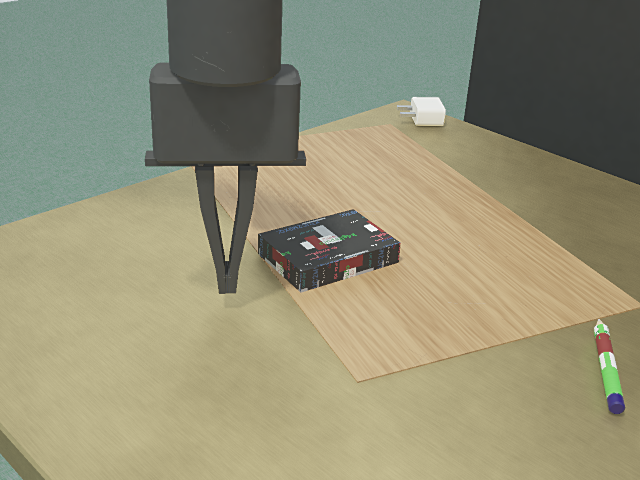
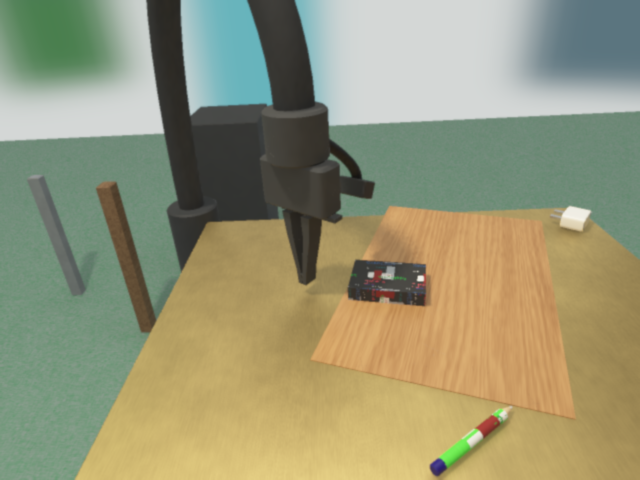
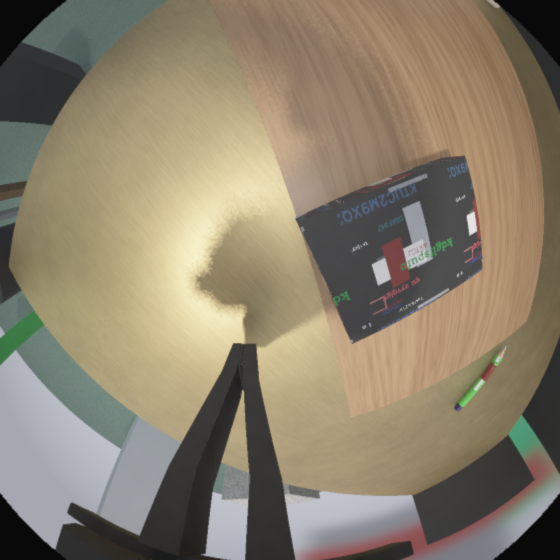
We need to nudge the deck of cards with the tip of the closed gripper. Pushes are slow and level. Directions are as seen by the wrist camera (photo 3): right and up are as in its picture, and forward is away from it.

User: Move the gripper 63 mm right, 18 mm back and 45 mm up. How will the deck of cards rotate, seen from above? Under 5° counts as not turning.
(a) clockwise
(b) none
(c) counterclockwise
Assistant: b
